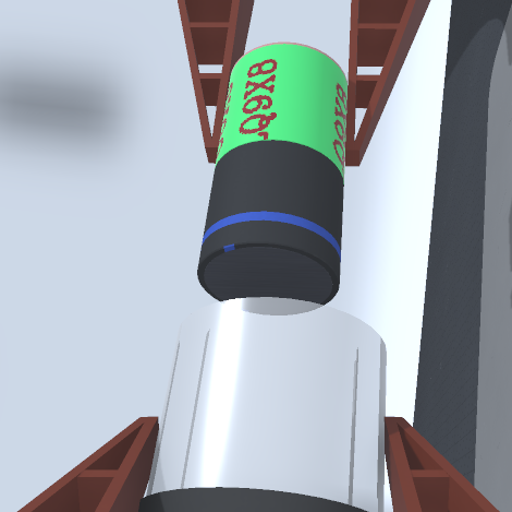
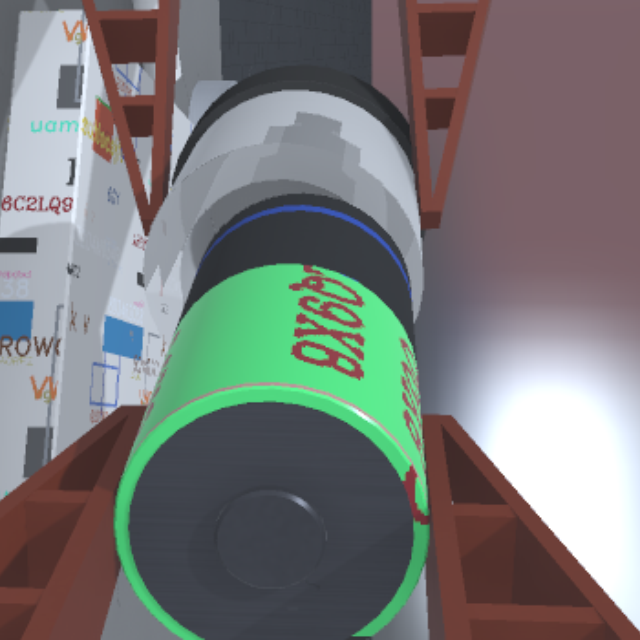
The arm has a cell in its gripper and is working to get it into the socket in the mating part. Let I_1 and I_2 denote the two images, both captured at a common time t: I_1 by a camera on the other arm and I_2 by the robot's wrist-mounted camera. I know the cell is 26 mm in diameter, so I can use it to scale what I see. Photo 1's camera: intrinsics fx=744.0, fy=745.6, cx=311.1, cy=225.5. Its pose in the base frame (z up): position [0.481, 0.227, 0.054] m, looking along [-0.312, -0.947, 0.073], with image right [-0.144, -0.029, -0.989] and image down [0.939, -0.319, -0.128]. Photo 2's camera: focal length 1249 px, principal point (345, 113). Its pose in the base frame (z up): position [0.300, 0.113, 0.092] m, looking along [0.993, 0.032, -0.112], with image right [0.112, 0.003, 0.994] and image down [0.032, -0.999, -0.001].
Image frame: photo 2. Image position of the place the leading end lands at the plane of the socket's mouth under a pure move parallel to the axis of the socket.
(309, 260)

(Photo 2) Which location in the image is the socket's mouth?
(282, 278)

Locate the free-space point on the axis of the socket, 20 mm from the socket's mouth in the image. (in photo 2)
(267, 342)

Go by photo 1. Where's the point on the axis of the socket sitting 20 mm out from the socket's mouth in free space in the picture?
(292, 252)

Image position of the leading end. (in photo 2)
(303, 294)

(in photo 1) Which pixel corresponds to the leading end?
(268, 283)

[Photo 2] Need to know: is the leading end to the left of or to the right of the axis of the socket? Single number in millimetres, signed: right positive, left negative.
3.0

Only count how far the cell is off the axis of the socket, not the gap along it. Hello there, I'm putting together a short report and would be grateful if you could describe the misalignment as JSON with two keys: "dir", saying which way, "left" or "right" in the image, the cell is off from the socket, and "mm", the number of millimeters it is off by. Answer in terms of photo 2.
{"dir": "right", "mm": 3.0}

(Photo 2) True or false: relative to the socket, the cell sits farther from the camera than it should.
False

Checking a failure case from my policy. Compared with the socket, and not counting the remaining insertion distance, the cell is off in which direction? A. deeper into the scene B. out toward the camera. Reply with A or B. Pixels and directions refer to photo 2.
B

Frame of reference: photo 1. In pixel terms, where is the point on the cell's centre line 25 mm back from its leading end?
(279, 175)

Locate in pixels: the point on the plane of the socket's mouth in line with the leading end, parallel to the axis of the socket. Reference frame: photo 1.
(261, 341)

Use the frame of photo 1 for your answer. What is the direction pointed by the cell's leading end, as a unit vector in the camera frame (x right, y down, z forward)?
[-0.06, 0.82, -0.57]

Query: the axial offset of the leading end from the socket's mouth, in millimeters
11.6 mm

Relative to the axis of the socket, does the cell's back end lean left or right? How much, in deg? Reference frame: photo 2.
right, 1 deg

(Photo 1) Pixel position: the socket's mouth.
(281, 348)

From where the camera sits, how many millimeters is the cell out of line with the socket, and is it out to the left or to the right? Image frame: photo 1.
3.8 mm, to the left

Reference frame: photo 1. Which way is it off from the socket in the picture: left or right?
Left
